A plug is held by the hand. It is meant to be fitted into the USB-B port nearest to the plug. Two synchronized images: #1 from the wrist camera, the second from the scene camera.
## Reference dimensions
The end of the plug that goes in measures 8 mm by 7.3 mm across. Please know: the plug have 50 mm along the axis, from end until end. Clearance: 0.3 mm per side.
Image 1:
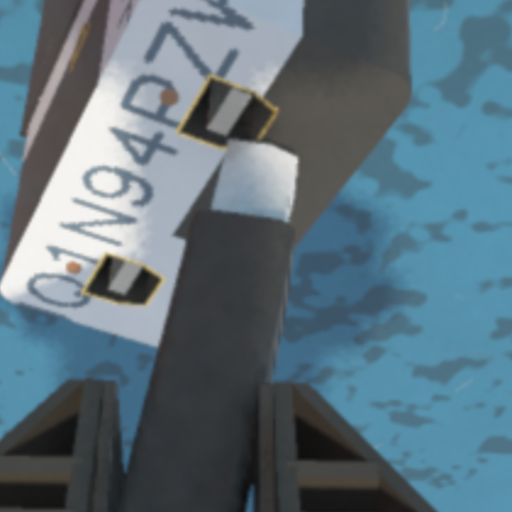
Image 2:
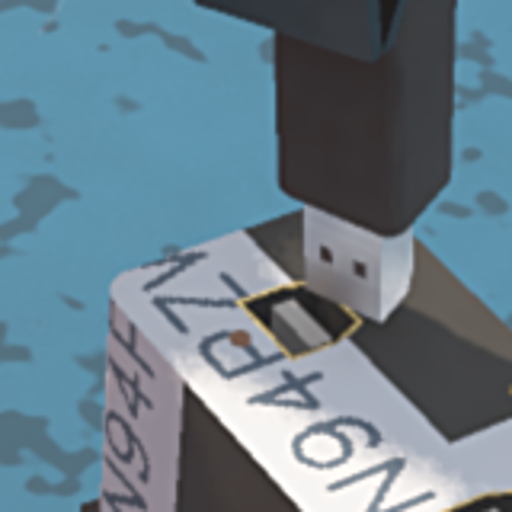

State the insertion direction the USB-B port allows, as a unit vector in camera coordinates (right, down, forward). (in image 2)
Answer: [-0.07, 0.71, 0.70]

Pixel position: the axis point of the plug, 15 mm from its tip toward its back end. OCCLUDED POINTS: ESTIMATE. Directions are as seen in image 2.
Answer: [364, 159]

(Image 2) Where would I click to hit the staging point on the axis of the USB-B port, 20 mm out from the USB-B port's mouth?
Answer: [321, 140]

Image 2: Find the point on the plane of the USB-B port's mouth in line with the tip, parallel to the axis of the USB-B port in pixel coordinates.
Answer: [361, 312]

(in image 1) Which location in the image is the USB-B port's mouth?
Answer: [228, 117]

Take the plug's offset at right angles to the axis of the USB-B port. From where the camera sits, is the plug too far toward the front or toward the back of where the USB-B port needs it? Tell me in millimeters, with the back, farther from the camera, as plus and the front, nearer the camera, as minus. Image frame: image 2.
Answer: +2 mm

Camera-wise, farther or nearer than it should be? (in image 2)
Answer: Farther

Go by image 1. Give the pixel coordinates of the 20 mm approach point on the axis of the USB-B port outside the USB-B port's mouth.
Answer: [217, 267]

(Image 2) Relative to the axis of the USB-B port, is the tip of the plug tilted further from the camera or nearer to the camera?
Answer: Further

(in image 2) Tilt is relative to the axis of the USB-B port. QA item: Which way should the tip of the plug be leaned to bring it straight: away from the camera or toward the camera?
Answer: The tip should be leaned 5° toward the camera.

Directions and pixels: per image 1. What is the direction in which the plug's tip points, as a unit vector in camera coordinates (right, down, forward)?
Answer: [0.19, -0.84, 0.52]

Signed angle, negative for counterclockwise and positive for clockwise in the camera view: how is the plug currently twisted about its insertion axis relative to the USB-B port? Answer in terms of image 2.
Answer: -24°

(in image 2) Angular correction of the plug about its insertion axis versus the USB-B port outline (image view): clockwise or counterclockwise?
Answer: clockwise

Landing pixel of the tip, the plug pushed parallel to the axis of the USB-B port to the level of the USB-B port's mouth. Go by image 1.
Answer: [263, 146]

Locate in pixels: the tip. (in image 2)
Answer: [364, 282]

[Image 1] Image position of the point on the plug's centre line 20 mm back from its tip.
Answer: [228, 315]

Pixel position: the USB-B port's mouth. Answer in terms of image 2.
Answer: [302, 316]

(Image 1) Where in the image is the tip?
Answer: [262, 170]

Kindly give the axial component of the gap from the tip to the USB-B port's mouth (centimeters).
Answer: 0.3 cm
